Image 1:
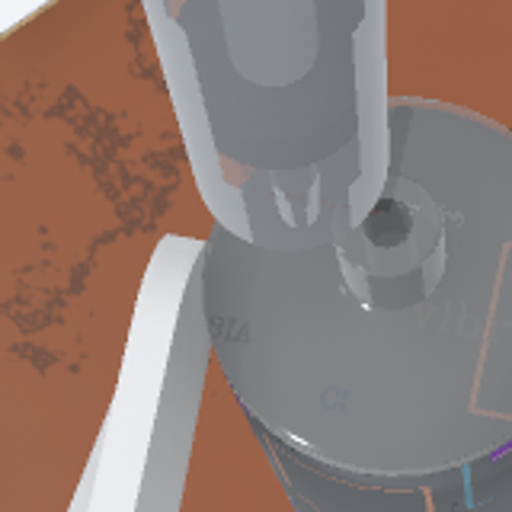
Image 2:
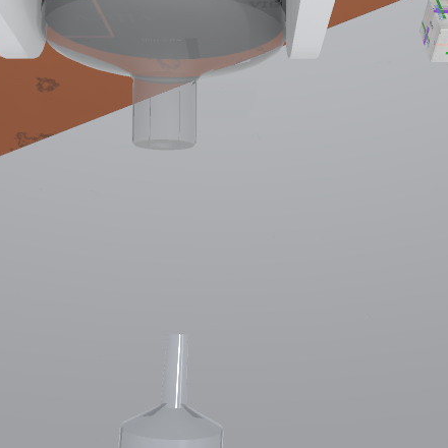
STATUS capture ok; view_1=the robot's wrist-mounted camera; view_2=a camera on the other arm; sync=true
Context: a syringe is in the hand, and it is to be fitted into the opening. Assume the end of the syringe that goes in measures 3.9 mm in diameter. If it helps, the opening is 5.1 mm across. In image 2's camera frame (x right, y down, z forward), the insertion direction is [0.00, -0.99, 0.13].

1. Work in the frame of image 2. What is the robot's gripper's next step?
Swing the syringe's back end 2.9° right, pivoting on its tip. Shift the syringe 2.5 mm left and 10.5 mm away from the camera. Then slide it straight in.
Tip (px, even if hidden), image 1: [299, 211]
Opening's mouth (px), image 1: [386, 222]
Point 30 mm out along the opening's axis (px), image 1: [367, 109]
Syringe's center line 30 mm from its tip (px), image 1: [278, 78]
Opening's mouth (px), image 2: [164, 145]
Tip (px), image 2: [177, 333]
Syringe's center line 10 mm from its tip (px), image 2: [173, 402]
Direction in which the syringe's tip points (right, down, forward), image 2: [0.05, -0.99, 0.14]
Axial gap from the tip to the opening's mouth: 30.5 mm
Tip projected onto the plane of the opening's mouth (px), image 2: [180, 133]
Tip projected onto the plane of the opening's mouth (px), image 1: [329, 313]
